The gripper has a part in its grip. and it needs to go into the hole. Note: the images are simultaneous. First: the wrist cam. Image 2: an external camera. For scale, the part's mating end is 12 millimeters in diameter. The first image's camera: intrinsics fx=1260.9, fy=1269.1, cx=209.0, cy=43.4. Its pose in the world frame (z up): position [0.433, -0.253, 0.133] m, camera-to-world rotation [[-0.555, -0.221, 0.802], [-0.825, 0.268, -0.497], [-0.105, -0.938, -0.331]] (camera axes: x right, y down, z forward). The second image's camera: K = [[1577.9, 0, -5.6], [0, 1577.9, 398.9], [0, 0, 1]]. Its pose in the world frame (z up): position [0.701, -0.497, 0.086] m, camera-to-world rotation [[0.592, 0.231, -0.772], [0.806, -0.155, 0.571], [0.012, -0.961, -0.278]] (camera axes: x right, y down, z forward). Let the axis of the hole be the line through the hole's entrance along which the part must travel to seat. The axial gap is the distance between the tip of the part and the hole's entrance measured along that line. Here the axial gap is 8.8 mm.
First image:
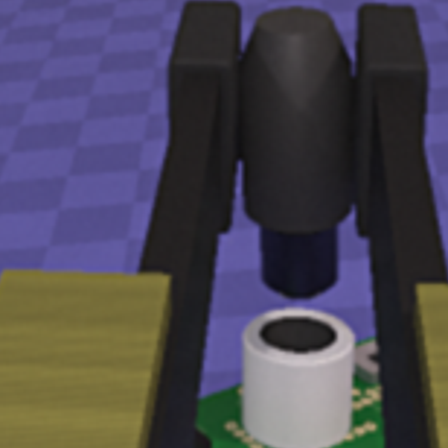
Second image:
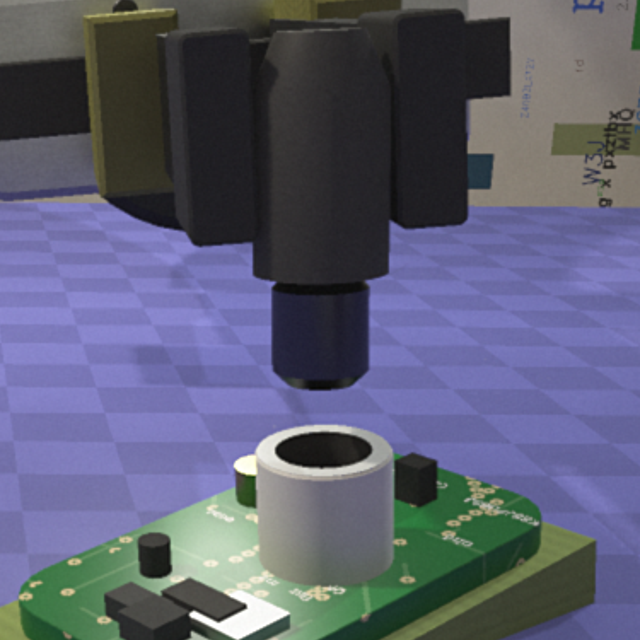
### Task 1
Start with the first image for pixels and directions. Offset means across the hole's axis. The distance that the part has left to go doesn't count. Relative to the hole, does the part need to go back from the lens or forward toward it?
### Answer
Back from the lens, 0.9 mm.
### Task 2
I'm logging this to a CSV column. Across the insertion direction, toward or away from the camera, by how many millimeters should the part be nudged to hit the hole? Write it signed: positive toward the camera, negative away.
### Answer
-0.9
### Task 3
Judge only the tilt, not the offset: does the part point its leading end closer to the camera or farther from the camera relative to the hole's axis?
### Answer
farther
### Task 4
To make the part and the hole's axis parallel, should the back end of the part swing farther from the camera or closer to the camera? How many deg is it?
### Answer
7° farther
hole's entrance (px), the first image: [298, 334]
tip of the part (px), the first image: [300, 285]
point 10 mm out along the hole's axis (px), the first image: [299, 275]
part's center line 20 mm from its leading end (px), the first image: [297, 168]
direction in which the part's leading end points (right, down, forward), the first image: [0.05, 0.93, 0.38]
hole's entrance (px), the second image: [323, 449]
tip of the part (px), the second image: [320, 383]
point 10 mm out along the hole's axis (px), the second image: [321, 376]
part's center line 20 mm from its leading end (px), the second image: [320, 224]
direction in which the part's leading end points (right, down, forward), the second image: [0.05, 0.97, 0.23]
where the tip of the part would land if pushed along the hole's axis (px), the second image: [321, 447]
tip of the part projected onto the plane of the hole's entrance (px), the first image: [298, 337]
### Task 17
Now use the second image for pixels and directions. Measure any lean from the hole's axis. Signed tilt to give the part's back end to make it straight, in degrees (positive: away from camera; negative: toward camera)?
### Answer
-7°
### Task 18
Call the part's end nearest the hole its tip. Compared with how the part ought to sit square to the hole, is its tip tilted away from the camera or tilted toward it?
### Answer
Toward it
